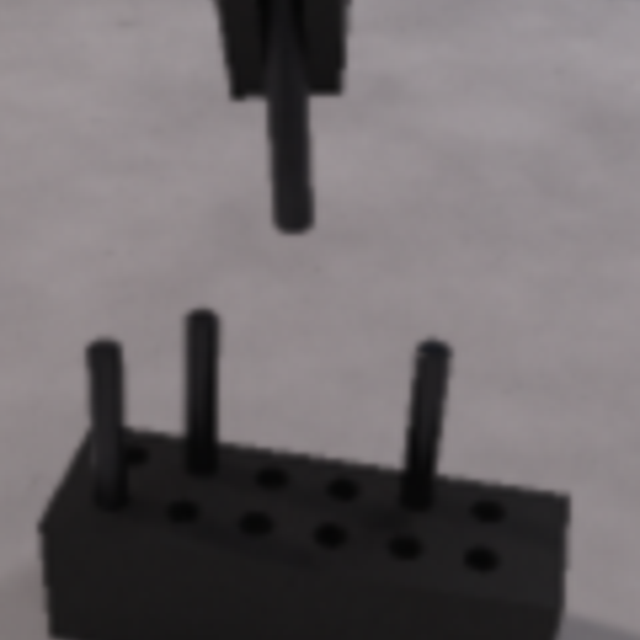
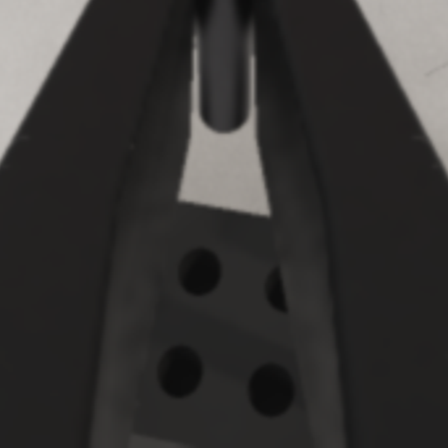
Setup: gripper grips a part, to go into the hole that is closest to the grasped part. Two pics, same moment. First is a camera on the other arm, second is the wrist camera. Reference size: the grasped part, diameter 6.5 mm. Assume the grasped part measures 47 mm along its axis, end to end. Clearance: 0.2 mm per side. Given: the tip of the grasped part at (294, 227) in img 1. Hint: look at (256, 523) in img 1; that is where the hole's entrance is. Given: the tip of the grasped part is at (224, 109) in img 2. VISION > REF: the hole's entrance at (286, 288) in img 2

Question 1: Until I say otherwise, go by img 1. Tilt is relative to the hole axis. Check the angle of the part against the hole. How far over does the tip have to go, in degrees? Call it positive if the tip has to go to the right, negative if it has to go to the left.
-5°

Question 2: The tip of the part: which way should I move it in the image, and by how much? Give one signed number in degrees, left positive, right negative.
5°

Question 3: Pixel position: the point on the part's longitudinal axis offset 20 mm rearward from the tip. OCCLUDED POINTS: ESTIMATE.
(287, 108)

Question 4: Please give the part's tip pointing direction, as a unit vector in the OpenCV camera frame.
[0.09, 0.81, 0.58]

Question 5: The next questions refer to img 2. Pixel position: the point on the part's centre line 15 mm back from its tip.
(224, 50)

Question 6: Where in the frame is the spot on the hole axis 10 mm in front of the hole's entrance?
(283, 263)

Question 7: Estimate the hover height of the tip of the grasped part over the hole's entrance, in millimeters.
59.9

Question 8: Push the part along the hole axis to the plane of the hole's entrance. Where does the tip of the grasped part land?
(258, 289)

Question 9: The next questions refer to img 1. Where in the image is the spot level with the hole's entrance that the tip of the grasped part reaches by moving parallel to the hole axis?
(280, 524)

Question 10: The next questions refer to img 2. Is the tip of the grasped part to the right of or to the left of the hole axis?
left

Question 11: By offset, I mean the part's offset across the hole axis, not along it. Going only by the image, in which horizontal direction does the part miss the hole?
Leftward
